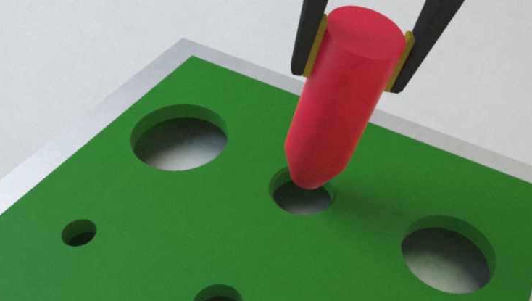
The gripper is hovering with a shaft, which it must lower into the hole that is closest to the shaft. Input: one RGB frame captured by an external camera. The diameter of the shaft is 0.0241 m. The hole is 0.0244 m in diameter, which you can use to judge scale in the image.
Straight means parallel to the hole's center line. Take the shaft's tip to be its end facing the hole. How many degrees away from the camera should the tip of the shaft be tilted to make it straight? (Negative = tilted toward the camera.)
-3.3°

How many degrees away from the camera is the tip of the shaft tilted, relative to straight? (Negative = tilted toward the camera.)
3.3°

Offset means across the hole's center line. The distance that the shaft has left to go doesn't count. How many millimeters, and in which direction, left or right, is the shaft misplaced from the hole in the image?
1.2 mm, right

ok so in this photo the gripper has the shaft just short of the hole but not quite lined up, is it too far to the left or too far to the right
too far to the right

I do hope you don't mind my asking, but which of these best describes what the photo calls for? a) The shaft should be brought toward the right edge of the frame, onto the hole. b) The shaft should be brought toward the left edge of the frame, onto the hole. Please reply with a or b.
b

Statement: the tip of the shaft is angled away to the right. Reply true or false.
false
